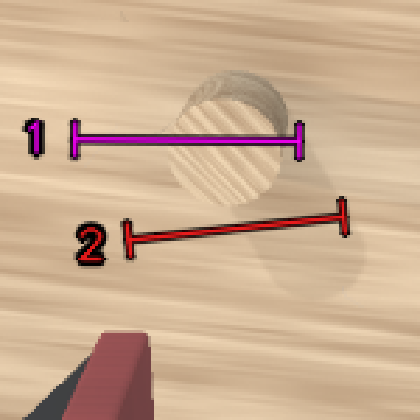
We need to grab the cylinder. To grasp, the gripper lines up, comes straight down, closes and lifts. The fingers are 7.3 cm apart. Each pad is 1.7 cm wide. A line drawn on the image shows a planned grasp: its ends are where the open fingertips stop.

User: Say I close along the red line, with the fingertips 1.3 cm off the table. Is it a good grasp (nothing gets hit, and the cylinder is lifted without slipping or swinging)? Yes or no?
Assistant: No
